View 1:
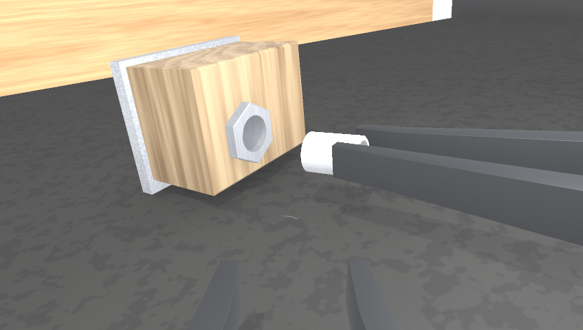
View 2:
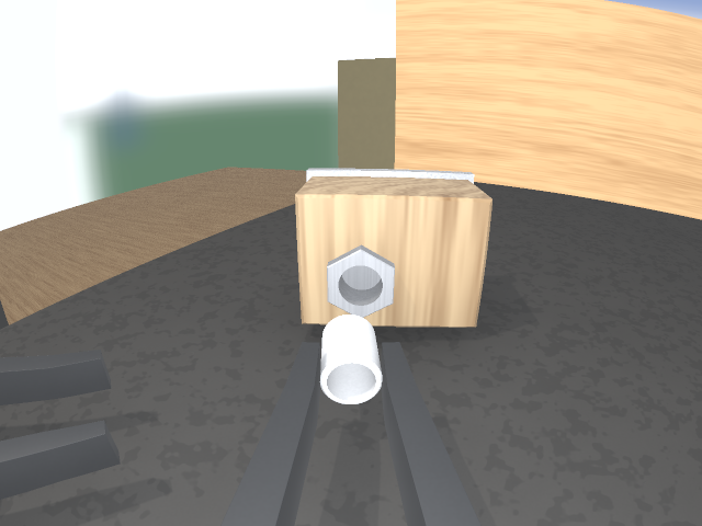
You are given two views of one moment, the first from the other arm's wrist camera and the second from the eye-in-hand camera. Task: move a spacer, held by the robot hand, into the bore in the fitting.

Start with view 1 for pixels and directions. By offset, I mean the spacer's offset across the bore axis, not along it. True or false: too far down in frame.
True
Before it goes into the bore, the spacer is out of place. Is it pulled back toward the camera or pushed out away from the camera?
Pulled back
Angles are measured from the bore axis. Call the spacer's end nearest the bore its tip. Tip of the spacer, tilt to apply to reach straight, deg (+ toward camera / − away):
-4.7°
